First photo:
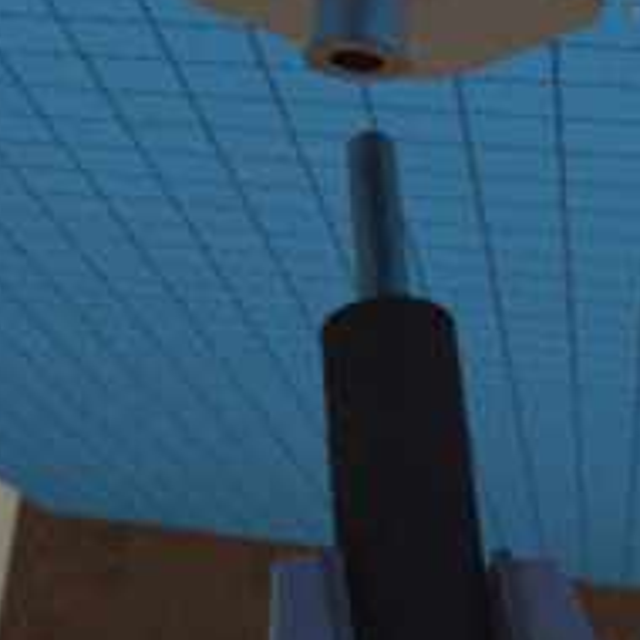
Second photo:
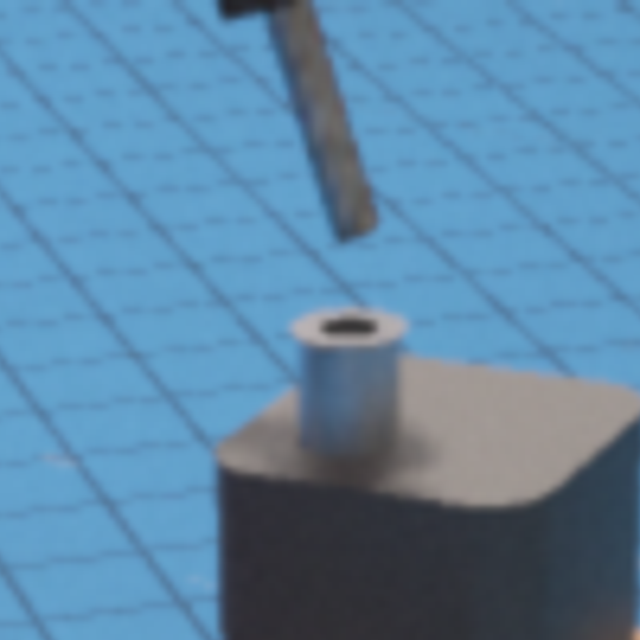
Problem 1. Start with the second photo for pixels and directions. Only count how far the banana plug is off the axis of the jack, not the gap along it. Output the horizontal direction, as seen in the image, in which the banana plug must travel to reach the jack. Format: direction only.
left
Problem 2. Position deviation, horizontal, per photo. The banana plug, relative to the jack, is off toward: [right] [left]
Right
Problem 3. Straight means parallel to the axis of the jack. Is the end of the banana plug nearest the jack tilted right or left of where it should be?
right
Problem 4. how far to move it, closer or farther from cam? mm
closer, 2.0 mm
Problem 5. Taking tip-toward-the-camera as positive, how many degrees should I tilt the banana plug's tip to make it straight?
-7 degrees
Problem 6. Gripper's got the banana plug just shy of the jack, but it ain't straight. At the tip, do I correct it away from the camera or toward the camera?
Away
